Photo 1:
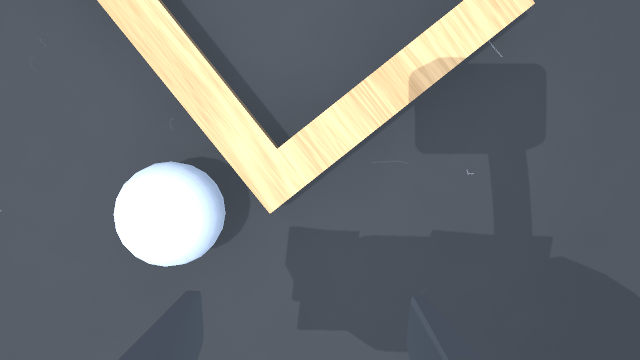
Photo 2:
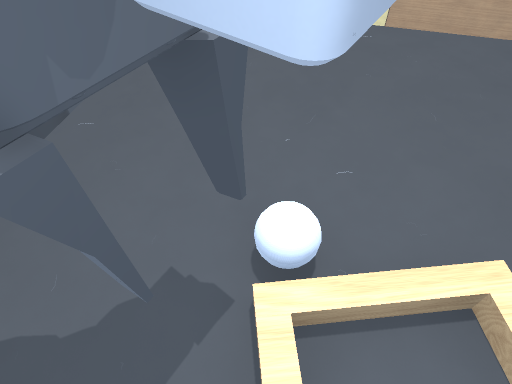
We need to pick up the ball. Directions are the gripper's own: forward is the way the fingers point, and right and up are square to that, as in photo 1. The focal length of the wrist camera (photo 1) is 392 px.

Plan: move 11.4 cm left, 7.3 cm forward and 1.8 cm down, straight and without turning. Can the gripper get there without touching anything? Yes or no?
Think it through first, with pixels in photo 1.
Path of the gripper's tip: [306, 316] to [70, 246]
Height above the table: 7.2 cm to -0.3 cm
After 8.8 cm, a finger hits the ball at [203, 249].
Answer: No
